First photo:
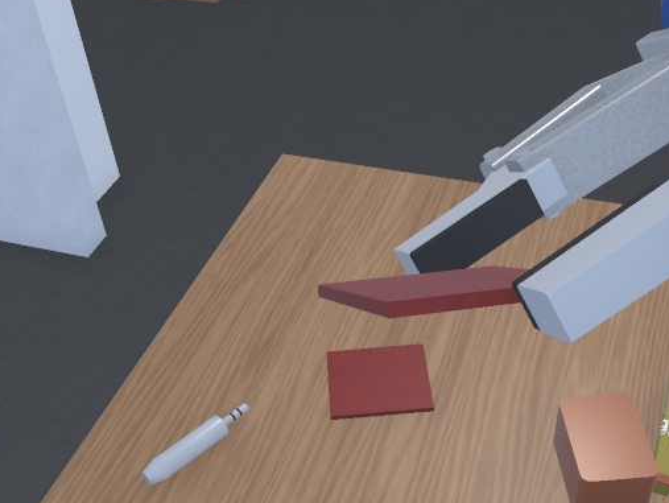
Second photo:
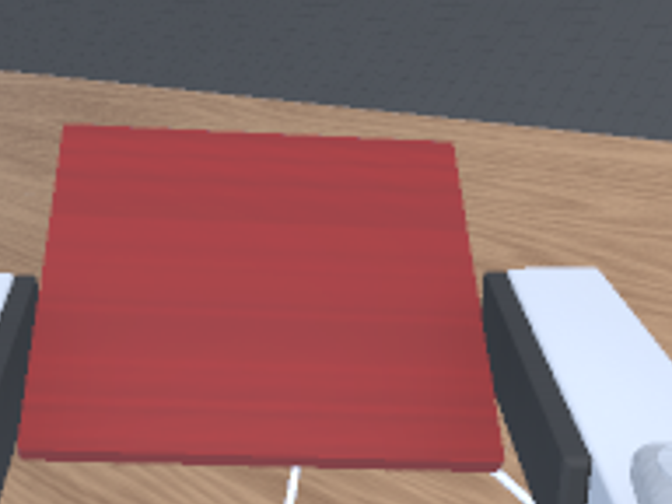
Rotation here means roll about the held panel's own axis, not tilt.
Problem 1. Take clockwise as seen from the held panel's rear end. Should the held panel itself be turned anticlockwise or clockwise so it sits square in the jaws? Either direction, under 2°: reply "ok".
Anticlockwise

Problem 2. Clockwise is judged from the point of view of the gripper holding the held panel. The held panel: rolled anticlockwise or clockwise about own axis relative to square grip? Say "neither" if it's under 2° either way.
Clockwise

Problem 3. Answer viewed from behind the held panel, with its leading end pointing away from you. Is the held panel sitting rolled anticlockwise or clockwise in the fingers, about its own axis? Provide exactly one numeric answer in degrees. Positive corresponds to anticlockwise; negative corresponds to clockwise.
-4.2
